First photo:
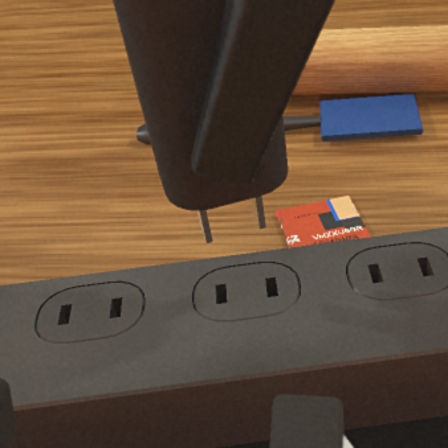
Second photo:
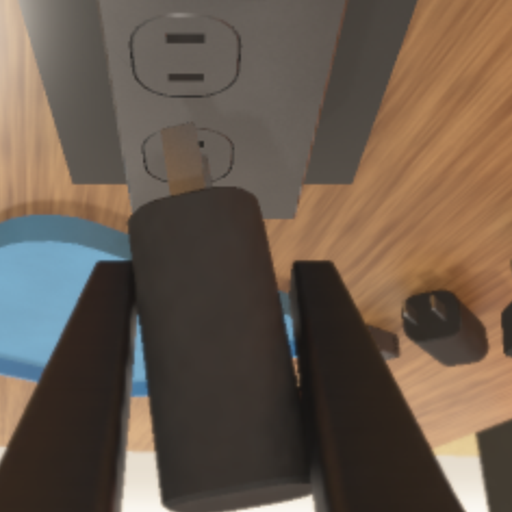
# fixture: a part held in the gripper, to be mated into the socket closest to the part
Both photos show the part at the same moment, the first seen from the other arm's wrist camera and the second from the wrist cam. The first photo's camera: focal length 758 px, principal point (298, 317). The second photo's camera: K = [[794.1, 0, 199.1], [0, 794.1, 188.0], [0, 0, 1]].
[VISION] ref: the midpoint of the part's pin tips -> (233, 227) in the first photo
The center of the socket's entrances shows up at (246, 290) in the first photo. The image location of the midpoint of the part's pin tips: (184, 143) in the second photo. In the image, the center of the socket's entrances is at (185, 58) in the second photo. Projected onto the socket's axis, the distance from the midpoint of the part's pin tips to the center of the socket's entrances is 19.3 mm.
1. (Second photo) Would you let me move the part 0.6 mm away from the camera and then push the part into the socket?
No. That move goes the wrong way. Swing the part's tail end 9° left, pivoting on its tip. Twist it 11° clockwise, as seen from its tail end. Move the part 0.6 mm towards the camera. Then guide it straight in.
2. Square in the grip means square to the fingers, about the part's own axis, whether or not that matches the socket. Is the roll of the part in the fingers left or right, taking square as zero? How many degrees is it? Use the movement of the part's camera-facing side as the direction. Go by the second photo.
Left, 11°
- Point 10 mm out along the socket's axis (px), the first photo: (241, 258)
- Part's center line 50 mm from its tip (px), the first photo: (197, 29)
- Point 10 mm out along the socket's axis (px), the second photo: (185, 100)
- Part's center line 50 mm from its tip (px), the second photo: (228, 408)
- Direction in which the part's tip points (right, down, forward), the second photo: [-0.15, -0.87, 0.46]
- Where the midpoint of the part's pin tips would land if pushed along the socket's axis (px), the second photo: (185, 60)
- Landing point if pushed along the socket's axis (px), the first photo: (243, 290)
